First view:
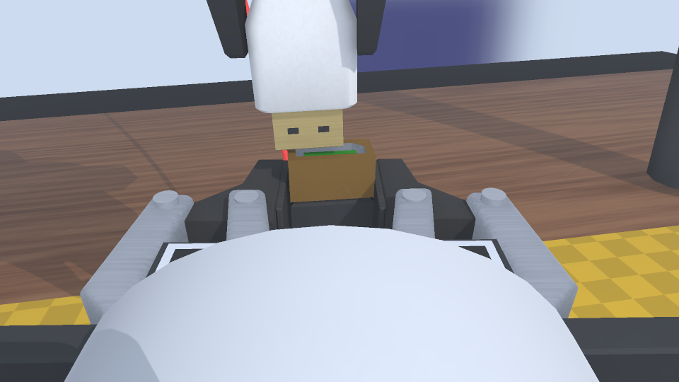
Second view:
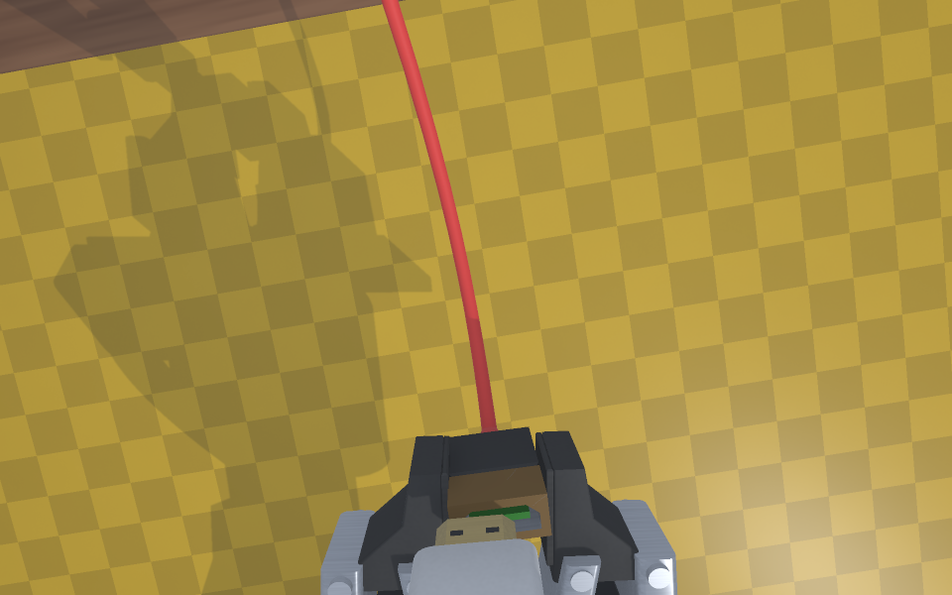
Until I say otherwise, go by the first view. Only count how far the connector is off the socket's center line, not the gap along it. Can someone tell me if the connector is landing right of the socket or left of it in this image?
It's landing left of it.
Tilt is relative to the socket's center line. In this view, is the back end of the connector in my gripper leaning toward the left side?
Yes
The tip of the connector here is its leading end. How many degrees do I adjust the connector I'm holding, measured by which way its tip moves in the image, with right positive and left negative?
-1.7°
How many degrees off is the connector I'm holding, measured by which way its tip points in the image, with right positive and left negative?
1.7°
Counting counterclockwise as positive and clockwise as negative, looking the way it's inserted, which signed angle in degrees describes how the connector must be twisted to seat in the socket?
1.6°
